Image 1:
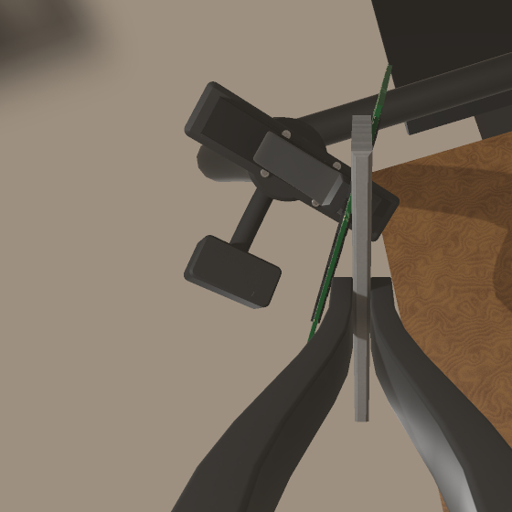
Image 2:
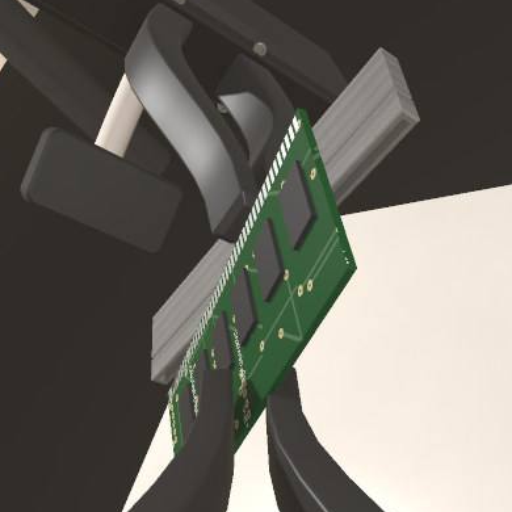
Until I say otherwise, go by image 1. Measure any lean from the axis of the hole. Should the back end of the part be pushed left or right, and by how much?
Left, 6°
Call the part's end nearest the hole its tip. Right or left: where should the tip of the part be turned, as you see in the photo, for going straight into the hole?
right
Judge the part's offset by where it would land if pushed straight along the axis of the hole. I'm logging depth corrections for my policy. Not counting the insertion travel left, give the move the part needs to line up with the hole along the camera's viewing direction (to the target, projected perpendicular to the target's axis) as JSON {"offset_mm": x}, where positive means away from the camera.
{"offset_mm": 5}
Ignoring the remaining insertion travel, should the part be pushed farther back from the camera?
Yes.
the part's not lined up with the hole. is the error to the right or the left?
to the left
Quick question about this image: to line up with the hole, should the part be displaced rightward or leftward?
It should be displaced rightward.
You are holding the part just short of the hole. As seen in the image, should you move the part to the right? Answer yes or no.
Yes
